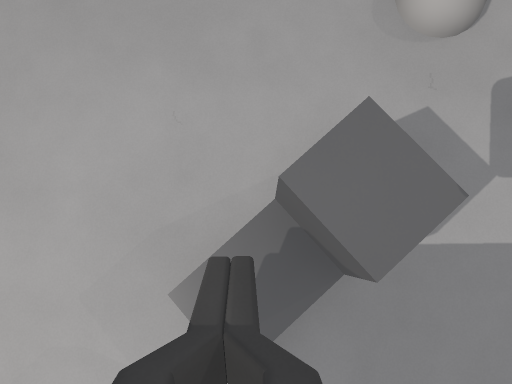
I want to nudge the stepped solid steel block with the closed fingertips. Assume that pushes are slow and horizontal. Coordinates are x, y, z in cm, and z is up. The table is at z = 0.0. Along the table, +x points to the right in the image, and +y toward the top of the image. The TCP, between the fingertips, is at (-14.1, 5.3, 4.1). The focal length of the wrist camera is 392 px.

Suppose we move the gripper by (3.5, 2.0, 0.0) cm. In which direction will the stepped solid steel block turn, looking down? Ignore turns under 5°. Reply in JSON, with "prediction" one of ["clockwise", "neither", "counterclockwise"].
{"prediction": "neither"}
